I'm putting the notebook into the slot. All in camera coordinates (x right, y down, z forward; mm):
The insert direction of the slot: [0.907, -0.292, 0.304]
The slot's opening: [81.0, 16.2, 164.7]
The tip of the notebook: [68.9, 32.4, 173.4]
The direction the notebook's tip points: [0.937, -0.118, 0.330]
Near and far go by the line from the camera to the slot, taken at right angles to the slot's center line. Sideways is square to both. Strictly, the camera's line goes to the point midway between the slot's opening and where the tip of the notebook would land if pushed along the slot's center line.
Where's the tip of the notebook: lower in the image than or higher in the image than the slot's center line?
Lower
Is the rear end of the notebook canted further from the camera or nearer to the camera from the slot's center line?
Nearer
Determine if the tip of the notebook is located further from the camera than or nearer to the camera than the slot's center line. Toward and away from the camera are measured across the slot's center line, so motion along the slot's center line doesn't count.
Further
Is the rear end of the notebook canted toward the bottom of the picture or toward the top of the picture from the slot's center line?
Up
